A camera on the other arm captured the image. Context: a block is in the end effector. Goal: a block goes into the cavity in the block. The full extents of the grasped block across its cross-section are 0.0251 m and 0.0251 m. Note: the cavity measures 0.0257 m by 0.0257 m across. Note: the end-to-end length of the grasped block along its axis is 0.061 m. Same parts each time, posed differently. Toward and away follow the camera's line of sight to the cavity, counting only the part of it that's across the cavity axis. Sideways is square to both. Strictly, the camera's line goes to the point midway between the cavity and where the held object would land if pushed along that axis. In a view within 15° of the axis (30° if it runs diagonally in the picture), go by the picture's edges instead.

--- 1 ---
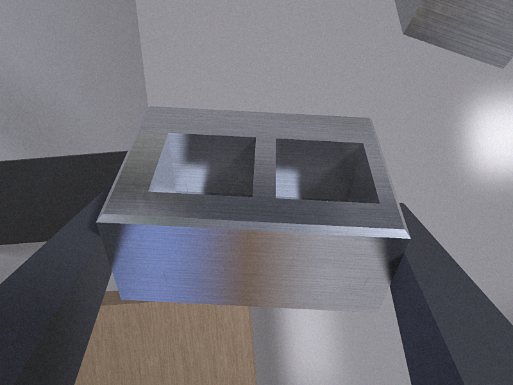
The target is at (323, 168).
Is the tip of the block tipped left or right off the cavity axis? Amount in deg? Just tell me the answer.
left, 15 deg
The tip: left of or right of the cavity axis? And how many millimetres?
right, 19.5 mm
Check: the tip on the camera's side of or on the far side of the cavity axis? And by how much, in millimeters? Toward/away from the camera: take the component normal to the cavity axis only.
far side, 23.8 mm
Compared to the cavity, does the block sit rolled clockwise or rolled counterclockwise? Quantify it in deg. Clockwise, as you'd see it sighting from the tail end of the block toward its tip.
clockwise, 4 deg
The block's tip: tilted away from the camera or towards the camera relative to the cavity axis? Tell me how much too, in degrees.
away, 2 deg
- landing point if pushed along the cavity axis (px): (404, 138)

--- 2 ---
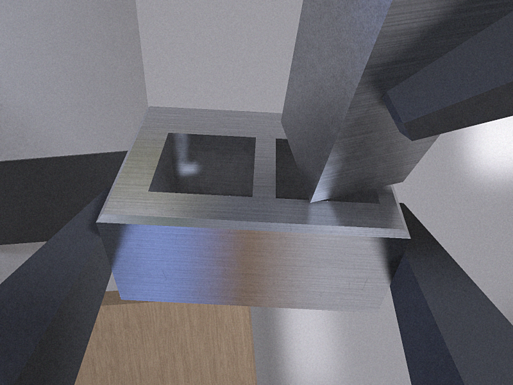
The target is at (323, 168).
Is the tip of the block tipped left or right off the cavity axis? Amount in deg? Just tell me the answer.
left, 6 deg
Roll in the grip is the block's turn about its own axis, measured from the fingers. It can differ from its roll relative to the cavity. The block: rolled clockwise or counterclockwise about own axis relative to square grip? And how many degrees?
0 deg
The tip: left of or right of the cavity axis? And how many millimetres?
right, 3.4 mm
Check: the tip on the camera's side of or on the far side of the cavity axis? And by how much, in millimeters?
far side, 1.7 mm
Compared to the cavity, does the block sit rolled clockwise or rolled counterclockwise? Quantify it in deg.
counterclockwise, 18 deg
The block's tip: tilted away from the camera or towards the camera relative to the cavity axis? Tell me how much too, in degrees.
away, 19 deg
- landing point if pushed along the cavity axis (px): (336, 166)

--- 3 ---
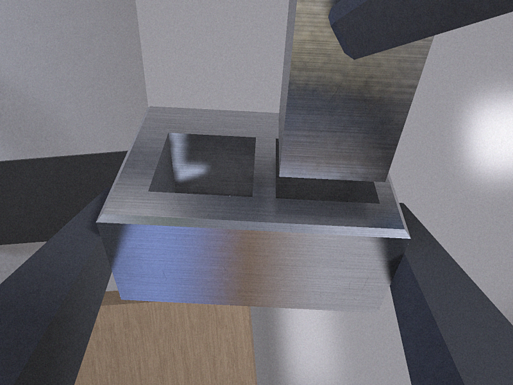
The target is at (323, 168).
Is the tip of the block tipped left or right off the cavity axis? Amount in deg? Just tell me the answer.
0 deg
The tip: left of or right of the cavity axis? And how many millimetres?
0.0 mm
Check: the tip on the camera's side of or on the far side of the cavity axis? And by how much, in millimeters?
0.0 mm
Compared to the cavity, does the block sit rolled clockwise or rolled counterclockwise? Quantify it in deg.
0 deg
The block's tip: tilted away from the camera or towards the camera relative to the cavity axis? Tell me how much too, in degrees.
0 deg
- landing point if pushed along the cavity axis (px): (323, 168)

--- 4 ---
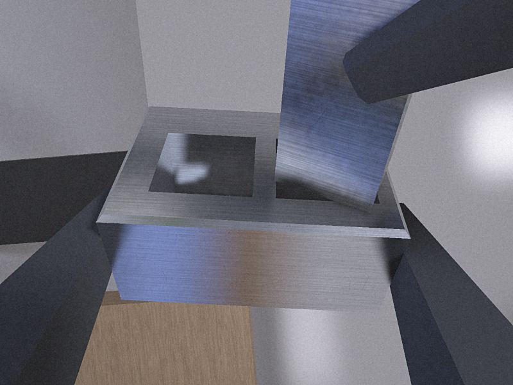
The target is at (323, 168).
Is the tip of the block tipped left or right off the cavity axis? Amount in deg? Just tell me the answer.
0 deg
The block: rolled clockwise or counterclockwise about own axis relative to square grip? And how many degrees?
clockwise, 24 deg
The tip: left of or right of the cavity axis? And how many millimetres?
right, 3.2 mm
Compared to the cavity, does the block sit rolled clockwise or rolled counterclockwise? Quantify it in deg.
clockwise, 24 deg
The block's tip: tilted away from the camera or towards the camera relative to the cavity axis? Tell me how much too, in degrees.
0 deg
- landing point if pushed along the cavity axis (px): (335, 169)

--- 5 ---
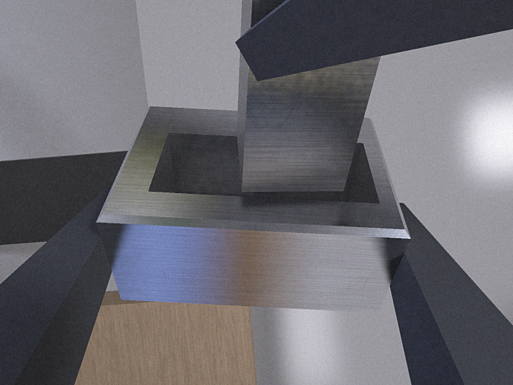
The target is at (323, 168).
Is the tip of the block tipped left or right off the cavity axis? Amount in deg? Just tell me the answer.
left, 1 deg
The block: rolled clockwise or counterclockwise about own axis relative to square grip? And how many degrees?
counterclockwise, 25 deg
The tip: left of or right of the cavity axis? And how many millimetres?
left, 10.1 mm
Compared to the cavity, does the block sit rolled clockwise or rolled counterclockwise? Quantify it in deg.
counterclockwise, 7 deg
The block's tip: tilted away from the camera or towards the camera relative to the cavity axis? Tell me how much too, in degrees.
towards, 1 deg
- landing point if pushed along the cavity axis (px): (285, 166)

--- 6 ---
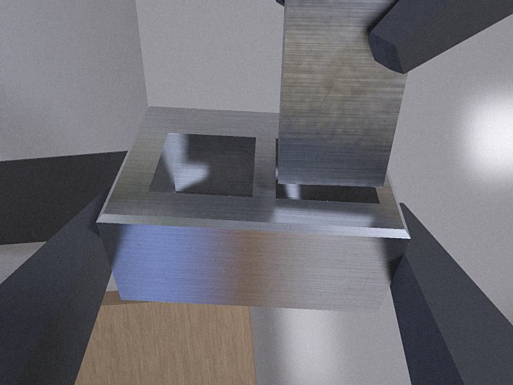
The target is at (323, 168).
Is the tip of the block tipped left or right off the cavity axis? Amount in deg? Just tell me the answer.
right, 4 deg
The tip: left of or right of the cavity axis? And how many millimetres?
right, 0.2 mm
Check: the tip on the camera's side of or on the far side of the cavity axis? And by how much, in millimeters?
0.0 mm
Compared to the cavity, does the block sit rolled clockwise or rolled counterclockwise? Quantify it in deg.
clockwise, 1 deg
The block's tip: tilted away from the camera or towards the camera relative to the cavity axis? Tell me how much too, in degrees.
towards, 9 deg
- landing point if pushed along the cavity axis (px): (323, 168)
